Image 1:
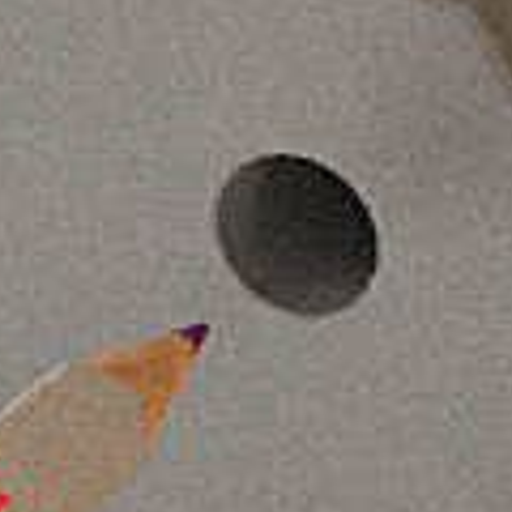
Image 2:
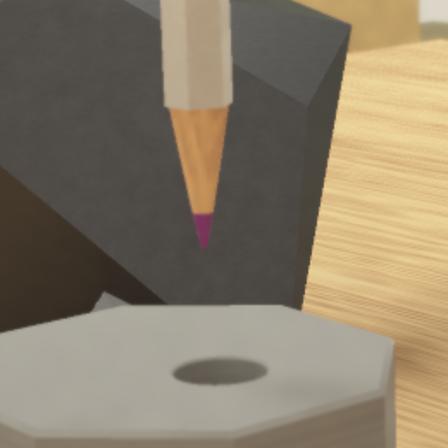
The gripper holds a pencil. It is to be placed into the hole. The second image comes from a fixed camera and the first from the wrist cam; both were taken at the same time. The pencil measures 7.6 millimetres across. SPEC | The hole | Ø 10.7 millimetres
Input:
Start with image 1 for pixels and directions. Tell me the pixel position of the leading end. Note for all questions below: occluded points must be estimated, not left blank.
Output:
(203, 328)

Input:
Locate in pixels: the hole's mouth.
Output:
(294, 236)

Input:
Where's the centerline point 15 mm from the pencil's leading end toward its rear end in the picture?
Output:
(97, 416)

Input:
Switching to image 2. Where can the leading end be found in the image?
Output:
(204, 246)

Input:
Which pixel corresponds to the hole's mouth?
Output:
(220, 370)

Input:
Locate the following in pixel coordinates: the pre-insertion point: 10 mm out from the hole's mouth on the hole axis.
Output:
(216, 284)

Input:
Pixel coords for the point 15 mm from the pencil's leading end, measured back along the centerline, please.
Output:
(199, 112)

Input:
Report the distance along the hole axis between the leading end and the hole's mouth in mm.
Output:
14.3 mm

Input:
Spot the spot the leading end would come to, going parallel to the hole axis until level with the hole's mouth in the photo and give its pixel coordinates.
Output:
(209, 370)

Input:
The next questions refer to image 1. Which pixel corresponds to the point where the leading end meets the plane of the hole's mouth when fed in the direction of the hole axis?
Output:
(292, 254)

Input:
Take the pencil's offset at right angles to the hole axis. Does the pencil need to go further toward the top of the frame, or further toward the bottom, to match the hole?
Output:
Further toward the top

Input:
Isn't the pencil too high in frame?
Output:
No

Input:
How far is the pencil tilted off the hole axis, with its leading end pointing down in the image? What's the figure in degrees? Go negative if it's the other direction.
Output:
0.2
